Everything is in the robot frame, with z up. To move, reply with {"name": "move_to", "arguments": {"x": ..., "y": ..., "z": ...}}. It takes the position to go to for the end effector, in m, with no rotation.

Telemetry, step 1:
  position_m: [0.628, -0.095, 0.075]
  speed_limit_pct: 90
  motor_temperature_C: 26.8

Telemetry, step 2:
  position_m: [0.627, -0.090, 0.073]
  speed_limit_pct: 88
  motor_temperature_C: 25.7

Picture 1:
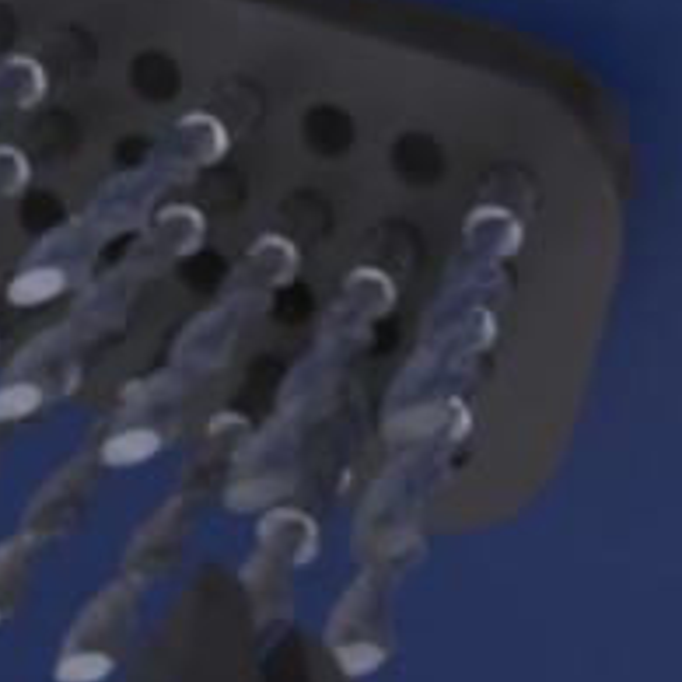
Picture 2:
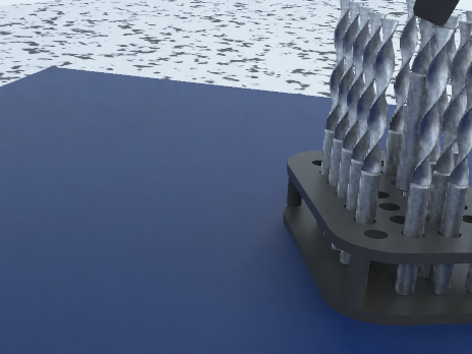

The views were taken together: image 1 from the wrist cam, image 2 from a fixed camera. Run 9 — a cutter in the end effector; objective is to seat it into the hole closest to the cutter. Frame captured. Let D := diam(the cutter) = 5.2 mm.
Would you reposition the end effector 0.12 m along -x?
{"name": "move_to", "arguments": {"x": 0.507, "y": -0.090, "z": 0.073}}

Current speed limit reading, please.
88%

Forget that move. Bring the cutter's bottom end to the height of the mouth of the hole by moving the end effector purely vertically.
{"name": "move_to", "arguments": {"x": 0.627, "y": -0.090, "z": 0.064}}
